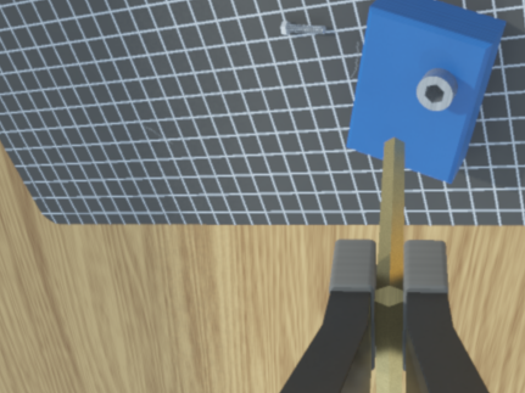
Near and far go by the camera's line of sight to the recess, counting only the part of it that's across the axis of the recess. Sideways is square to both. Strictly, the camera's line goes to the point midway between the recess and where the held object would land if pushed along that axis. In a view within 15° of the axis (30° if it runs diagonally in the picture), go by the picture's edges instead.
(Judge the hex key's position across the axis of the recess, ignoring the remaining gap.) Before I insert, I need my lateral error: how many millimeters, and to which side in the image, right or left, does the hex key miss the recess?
1.2 mm, left

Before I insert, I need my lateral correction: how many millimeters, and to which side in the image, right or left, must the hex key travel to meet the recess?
1.2 mm, right

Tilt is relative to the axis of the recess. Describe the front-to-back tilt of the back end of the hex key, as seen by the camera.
Leaning toward the camera

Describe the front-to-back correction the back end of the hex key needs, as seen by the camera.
Leaning away from the camera

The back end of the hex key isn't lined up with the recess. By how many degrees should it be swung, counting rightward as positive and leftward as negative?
-15°

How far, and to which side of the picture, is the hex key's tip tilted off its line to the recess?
15° to the left

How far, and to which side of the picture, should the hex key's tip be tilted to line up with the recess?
15° to the right

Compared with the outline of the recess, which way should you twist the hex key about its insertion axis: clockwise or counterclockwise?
Twist it clockwise.

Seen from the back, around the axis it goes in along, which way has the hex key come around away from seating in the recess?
Counterclockwise
